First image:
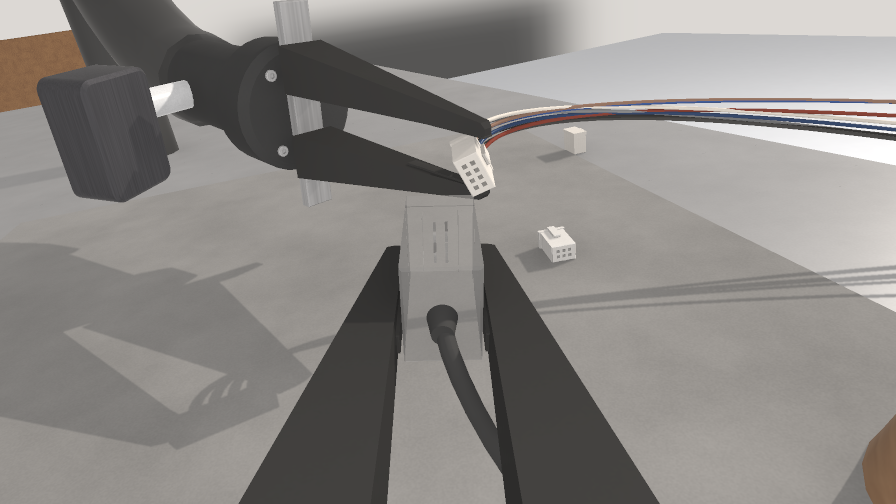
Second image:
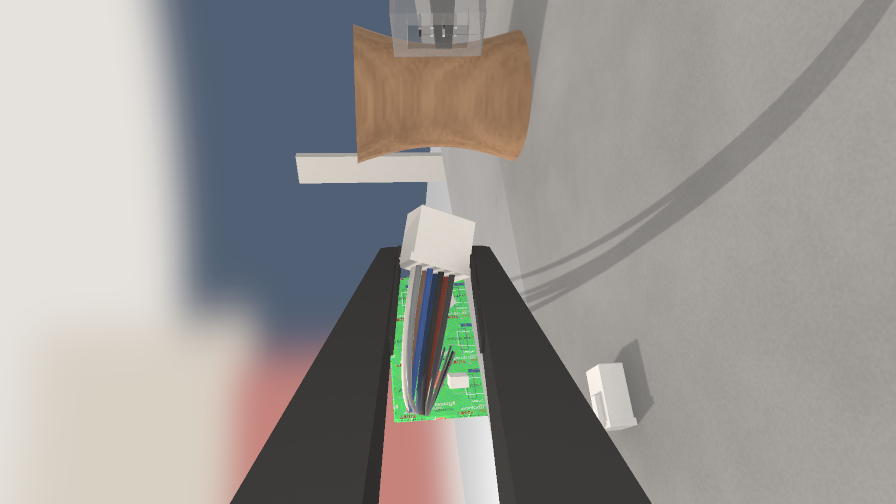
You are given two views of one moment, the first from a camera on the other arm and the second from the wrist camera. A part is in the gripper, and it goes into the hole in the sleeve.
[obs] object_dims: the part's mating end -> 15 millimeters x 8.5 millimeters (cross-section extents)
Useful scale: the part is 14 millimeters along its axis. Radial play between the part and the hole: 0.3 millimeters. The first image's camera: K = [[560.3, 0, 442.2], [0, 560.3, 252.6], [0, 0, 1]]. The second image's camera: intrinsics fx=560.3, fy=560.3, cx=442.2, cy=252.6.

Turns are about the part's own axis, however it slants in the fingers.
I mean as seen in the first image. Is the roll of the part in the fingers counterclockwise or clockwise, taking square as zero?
counterclockwise

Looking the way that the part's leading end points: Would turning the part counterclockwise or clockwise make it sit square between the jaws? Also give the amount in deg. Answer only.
counterclockwise, 27 deg

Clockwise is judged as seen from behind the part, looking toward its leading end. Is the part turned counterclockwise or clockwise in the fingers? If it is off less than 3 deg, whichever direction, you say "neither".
clockwise

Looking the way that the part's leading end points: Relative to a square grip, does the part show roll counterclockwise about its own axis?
no
